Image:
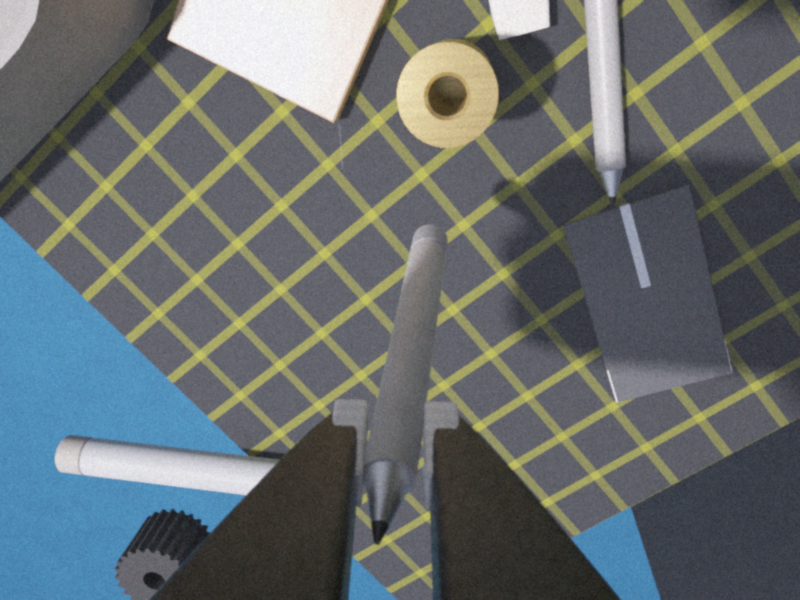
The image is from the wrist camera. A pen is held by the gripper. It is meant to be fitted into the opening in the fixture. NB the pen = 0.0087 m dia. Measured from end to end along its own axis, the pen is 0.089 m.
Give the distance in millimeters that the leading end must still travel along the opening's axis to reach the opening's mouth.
Can't tell exactly from nearly end-on: roughly 3 to 20 mm. A side view would settle it.
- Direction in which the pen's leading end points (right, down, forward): [0.12, -0.55, 0.82]
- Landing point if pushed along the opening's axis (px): [432, 231]
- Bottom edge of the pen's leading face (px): [430, 249]
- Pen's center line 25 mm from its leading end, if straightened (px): [423, 272]

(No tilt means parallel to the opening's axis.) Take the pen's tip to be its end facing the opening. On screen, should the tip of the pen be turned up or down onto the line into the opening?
down
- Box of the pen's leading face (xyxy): [417, 226, 444, 249]
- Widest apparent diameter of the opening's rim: 41 px
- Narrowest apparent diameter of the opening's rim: 39 px
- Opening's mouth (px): [447, 96]

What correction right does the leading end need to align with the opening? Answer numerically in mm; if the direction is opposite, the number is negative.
2.9

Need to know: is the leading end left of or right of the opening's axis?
Left
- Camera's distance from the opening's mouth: 16.3 cm

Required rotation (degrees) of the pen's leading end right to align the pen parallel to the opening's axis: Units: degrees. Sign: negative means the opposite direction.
-1

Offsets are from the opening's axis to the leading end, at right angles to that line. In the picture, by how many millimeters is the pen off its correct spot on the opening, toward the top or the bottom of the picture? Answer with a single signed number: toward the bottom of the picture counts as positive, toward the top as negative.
+33.5 mm

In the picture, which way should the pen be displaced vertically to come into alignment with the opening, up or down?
Up
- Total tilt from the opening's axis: 11°
